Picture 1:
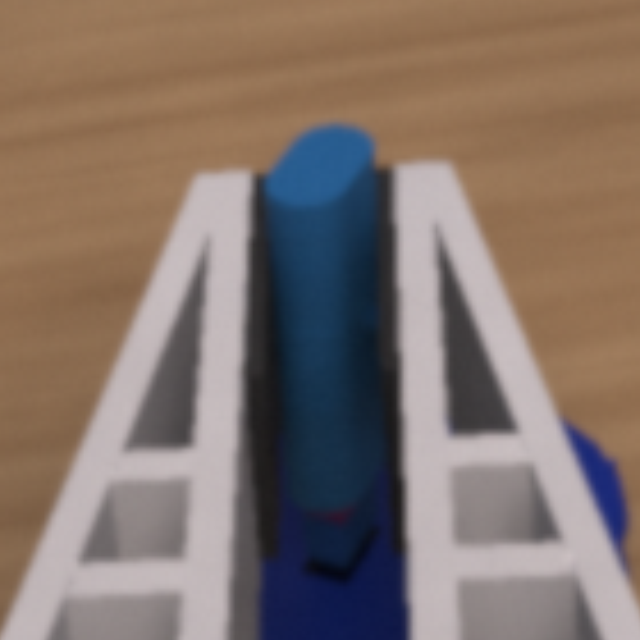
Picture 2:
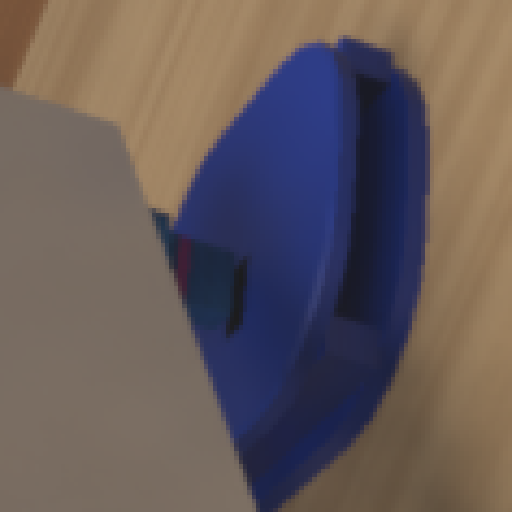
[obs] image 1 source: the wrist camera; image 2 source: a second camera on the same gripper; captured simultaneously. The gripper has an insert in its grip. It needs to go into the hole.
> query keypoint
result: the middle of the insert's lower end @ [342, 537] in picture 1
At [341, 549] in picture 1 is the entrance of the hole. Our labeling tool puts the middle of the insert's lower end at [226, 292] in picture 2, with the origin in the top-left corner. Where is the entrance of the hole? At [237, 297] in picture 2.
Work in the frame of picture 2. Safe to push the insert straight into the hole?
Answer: Yes. It's lined up and straight, so guide it straight in.

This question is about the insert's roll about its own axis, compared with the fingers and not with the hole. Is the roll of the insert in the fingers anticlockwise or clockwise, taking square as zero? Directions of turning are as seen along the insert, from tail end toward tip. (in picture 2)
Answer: Clockwise
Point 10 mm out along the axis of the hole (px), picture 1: [333, 428]
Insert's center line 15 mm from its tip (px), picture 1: [331, 353]
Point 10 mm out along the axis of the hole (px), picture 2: [116, 258]
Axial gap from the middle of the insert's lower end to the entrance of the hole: 1 mm
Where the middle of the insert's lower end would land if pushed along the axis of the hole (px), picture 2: [237, 295]
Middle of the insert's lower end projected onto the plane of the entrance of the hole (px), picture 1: [343, 548]
